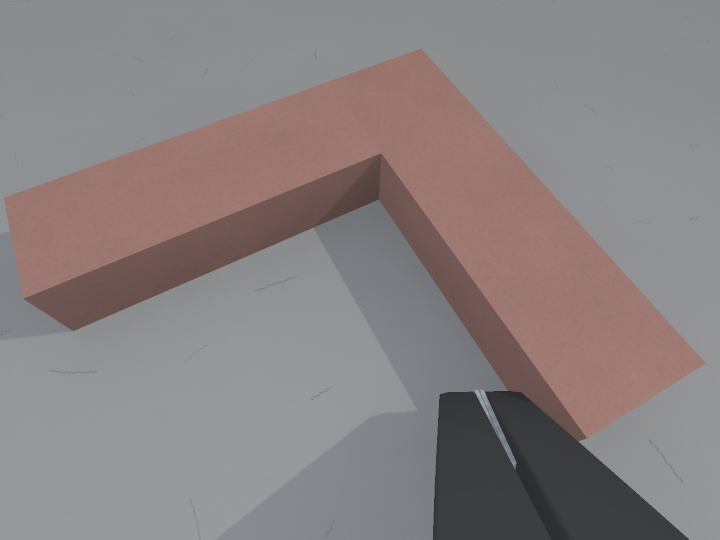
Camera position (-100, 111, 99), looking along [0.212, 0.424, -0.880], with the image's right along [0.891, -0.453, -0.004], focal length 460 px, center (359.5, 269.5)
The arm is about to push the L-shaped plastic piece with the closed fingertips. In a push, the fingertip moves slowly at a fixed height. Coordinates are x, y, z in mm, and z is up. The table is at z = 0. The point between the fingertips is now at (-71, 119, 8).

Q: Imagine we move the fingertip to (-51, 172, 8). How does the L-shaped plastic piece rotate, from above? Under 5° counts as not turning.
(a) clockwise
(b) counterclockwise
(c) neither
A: b

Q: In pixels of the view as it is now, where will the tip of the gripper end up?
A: (424, 175)

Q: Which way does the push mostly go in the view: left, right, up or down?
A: up

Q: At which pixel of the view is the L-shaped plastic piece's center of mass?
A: (354, 210)
